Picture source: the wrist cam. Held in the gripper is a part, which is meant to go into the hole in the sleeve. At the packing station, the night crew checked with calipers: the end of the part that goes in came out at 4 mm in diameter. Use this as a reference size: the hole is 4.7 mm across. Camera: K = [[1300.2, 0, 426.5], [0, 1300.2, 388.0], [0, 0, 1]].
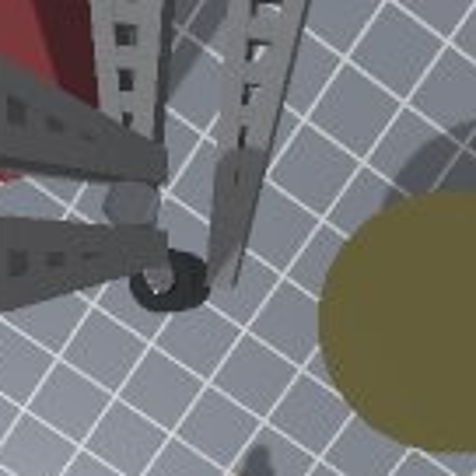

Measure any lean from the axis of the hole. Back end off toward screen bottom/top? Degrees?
Toward screen top, 18°

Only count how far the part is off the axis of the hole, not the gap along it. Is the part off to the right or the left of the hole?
It's off to the right.
